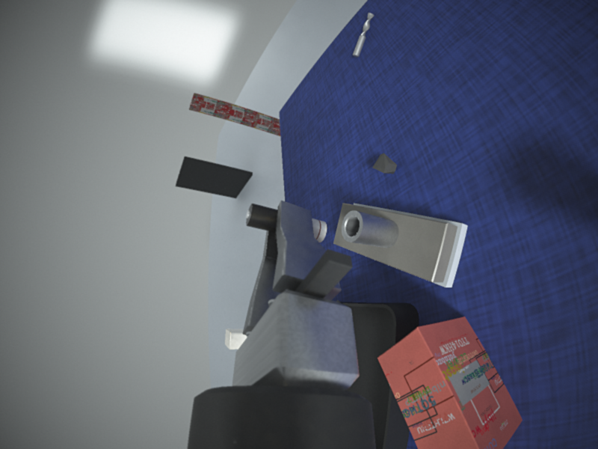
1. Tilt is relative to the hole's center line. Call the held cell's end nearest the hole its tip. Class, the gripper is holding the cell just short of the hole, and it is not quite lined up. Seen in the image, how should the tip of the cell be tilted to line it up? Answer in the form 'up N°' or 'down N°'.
up 3°
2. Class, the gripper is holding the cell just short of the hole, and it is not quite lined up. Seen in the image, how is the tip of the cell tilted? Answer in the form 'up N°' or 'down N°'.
down 3°
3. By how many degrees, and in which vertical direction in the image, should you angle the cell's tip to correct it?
3° up
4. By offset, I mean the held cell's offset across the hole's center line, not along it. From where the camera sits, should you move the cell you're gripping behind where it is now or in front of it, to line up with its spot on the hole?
In front
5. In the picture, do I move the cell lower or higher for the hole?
Move it higher in the picture.
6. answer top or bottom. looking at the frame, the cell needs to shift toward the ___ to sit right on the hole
top
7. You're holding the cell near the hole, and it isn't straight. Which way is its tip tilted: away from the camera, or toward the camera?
toward
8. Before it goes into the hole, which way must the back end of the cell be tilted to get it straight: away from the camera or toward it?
The back end must be tilted 10° toward the camera.
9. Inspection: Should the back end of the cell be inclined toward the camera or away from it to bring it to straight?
The back end should be inclined 10° toward the camera.
